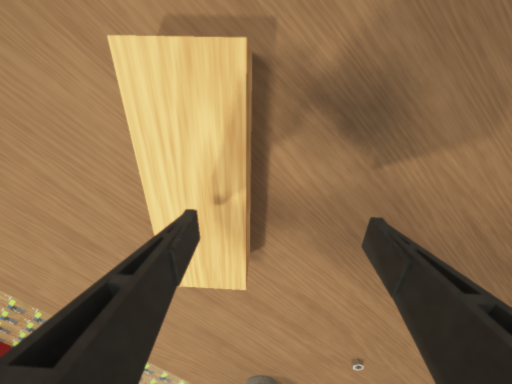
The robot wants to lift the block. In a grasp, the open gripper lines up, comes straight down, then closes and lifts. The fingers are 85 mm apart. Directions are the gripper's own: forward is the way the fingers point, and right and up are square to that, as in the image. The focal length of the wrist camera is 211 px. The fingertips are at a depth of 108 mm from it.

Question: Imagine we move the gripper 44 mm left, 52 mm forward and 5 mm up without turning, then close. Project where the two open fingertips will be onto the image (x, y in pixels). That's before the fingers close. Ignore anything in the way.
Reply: [160, 176] and [275, 180]

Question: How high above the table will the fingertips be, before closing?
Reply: 12 mm

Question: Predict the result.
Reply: It's held firmly, and lifts cleanly.
